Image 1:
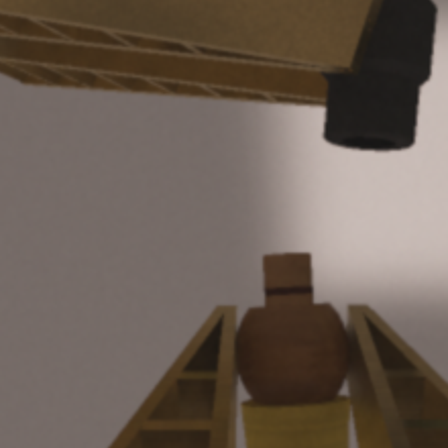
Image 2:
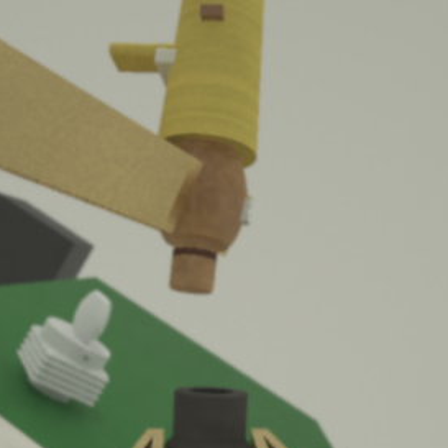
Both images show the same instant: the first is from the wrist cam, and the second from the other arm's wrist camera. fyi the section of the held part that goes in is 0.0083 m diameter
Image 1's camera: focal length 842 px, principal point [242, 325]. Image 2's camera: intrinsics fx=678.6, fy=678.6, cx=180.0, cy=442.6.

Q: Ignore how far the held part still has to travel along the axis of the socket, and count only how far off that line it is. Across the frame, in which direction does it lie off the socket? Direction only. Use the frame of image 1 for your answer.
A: left
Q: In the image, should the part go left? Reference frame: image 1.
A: No
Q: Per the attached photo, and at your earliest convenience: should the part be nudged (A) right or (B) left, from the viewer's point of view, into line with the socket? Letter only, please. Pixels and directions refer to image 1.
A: A
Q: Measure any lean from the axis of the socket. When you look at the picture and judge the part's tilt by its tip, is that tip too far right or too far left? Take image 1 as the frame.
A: The tip is too far left.
